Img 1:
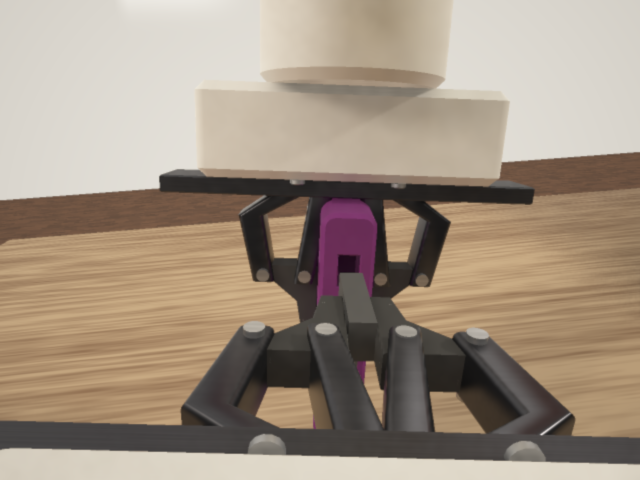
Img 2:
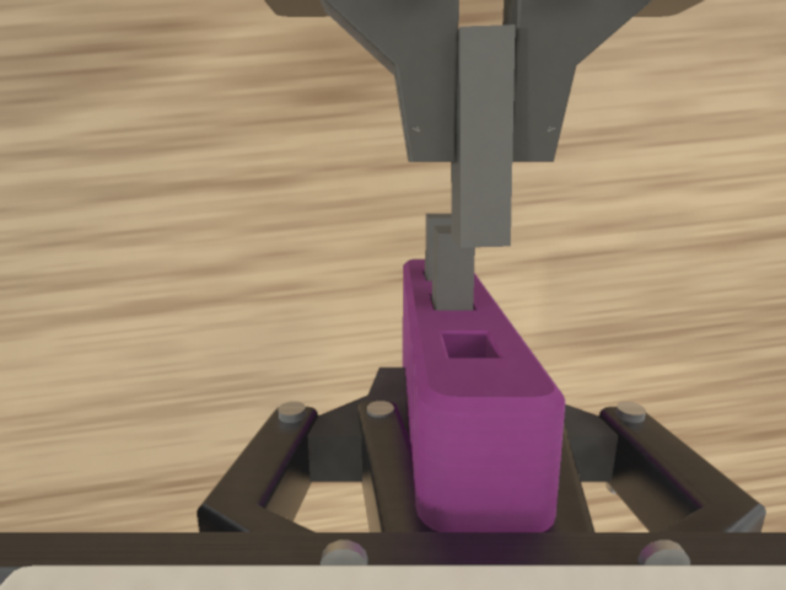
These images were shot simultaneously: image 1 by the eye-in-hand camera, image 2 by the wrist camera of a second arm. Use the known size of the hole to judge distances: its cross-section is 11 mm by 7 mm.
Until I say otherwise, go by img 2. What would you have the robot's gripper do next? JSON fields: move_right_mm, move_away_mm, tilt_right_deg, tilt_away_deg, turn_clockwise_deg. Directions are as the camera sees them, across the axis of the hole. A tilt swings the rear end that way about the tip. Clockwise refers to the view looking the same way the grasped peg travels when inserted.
{"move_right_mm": -0.8, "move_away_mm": 0.8, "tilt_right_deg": 2, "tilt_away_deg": -1, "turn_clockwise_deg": 0}
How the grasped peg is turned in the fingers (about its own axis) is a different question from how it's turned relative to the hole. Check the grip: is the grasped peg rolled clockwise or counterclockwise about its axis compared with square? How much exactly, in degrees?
0 deg
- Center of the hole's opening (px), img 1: (348,271)
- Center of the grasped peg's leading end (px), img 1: (350,289)
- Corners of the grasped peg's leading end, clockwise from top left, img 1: (339,272), (362,273), (360,305), (337,305)
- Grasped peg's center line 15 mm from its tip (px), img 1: (356,316)
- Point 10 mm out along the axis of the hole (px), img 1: (350,284)
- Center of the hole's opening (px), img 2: (469,343)
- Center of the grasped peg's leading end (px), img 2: (478,242)
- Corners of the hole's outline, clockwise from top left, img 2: (441,331), (486,331), (500,357), (449,357)
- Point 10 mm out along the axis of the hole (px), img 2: (471,276)
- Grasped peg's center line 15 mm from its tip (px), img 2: (479,128)
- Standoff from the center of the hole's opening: 15.1 mm
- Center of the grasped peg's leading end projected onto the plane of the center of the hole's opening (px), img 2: (474,345)
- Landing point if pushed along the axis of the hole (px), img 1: (346,268)
